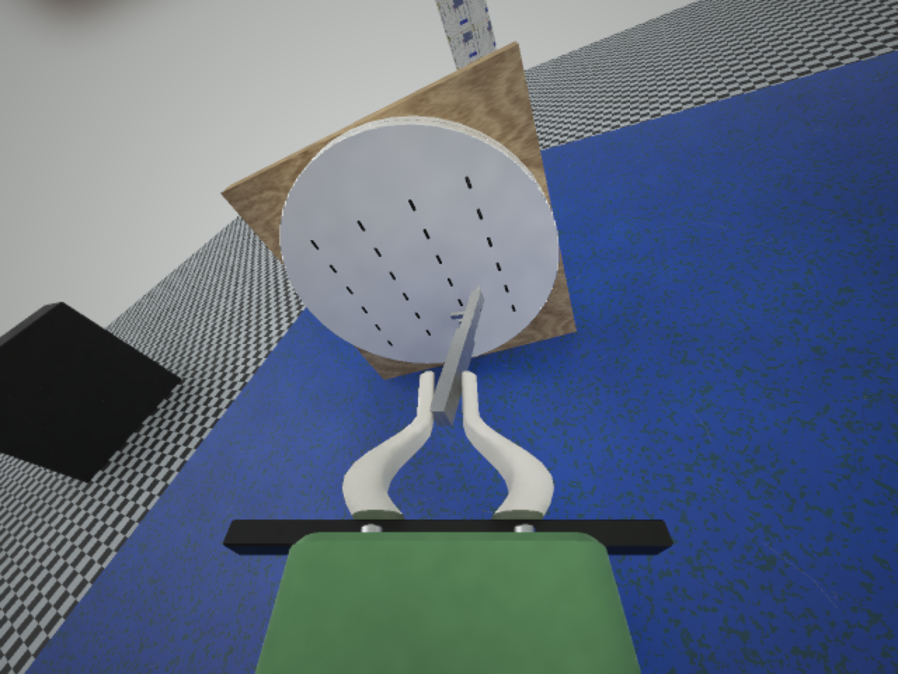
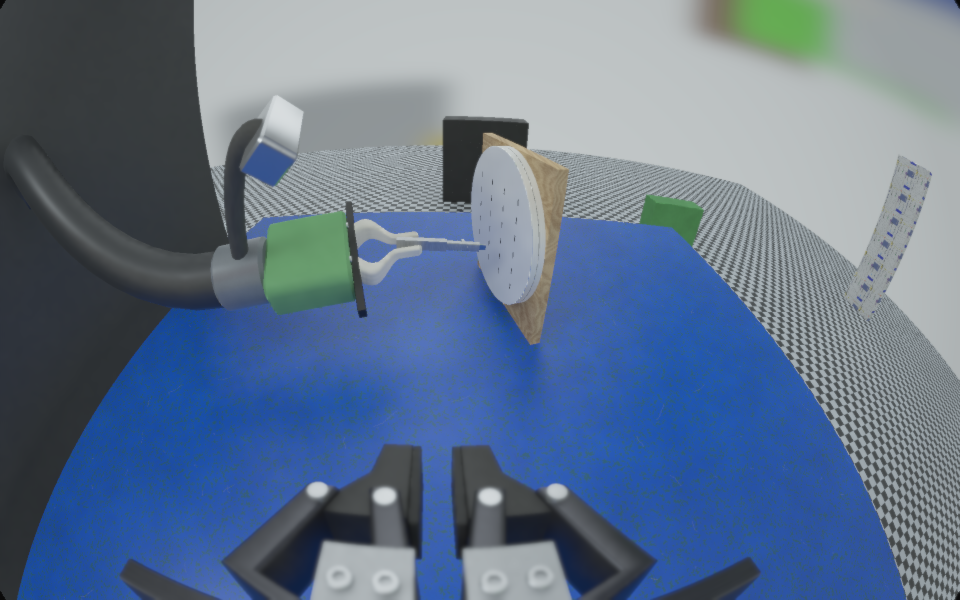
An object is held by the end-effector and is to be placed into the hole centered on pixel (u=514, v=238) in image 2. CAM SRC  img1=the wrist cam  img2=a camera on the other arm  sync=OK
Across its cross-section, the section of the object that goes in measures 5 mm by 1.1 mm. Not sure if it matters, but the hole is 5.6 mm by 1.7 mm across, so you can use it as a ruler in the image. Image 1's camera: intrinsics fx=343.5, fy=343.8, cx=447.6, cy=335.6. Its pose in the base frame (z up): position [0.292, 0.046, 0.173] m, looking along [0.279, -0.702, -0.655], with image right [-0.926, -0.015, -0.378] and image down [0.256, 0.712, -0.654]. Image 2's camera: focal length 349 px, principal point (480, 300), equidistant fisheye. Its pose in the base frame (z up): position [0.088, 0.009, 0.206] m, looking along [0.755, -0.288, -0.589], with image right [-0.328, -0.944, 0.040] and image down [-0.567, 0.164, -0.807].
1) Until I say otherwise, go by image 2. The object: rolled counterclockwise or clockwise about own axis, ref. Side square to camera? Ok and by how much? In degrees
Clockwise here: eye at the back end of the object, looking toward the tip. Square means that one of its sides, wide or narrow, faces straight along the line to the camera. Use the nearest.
Hard to tell from this view: probably between 64 degrees clockwise and 10 degrees counterclockwise. I'd look again from closer, or from another side.
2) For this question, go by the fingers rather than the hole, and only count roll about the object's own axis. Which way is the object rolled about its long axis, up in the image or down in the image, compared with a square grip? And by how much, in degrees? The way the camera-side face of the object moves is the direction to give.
Hard to tell from this view: probably between 34 degrees up and 0 degrees. I'd look again from closer, or from another side.
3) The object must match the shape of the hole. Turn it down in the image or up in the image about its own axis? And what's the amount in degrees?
Hard to tell from this view: probably between 27 degrees up and 7 degrees down. A closer look or another angle would help.
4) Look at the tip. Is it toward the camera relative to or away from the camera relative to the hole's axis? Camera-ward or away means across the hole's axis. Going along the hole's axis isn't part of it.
Away
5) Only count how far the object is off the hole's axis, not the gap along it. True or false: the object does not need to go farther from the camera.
True
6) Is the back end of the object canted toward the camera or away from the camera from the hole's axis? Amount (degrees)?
9 degrees away
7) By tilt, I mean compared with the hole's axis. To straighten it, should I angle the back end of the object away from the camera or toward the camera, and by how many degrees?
Toward the camera, 9 degrees
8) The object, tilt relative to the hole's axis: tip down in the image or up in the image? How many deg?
10 degrees down
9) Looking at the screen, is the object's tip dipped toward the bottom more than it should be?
Yes
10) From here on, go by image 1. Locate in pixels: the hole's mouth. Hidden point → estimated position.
(489, 242)
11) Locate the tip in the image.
(480, 289)
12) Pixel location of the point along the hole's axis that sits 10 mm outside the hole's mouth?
(491, 253)
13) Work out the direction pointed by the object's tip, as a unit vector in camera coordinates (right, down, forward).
[0.25, -0.69, 0.68]
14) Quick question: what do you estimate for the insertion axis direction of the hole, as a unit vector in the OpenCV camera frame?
[0.02, -0.71, 0.70]
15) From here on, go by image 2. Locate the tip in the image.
(485, 247)
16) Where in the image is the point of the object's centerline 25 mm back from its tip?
(454, 245)
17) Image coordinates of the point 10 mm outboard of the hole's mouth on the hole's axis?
(502, 239)
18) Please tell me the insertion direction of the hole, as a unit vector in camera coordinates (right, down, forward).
[0.94, -0.16, 0.29]
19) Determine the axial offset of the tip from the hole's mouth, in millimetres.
20.1
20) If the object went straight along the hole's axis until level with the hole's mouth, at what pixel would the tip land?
(508, 244)
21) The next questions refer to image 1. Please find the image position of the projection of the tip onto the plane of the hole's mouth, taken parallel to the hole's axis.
(478, 264)
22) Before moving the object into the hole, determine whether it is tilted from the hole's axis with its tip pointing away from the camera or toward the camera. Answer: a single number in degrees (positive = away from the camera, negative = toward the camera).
2
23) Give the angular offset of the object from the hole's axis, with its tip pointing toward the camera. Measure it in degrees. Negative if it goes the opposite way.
-2
